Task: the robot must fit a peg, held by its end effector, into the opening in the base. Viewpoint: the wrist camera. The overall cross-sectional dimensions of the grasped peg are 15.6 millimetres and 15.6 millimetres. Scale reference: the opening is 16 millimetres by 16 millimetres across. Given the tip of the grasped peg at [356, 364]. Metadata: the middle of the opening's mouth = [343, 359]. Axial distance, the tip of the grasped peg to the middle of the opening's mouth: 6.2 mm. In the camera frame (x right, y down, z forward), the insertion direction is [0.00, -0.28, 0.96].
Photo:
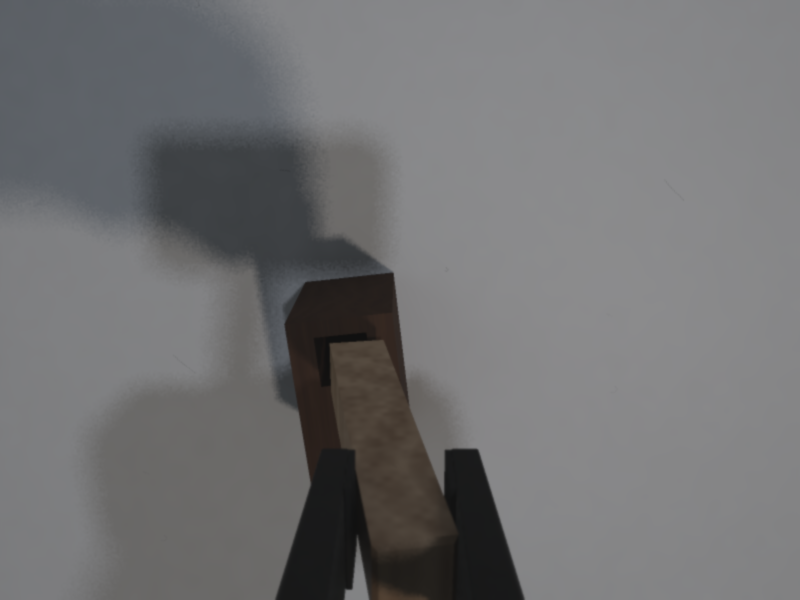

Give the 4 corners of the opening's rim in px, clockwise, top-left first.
[313, 337], [366, 332], [372, 381], [321, 386]
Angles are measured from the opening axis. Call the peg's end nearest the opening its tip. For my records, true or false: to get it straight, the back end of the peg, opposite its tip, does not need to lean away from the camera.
True
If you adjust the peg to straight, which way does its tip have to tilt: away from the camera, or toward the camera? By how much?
Away from the camera, 2.1 degrees
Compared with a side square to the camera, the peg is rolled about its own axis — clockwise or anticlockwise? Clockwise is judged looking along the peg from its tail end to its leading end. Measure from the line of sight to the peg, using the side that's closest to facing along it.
Clockwise
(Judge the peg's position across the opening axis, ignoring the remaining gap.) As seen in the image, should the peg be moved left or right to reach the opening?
Left
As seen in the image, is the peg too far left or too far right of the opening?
Too far right
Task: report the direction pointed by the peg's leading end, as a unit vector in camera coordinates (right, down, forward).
[-0.17, -0.34, 0.92]
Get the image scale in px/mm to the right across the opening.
3.3
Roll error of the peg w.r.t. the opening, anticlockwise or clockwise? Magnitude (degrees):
6.4 degrees clockwise
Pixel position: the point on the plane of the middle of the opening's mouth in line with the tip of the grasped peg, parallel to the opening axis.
[357, 357]
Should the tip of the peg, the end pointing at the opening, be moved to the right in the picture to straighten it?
Yes
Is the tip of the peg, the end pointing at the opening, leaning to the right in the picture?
No
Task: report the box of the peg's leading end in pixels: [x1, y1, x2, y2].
[333, 342, 379, 386]
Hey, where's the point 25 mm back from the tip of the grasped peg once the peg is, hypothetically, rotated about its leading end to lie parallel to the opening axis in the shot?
[351, 399]
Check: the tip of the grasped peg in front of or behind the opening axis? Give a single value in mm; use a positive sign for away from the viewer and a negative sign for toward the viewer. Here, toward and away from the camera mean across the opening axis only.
-1.7
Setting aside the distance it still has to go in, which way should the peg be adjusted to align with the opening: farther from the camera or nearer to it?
Farther
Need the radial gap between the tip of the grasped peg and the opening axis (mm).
4.5
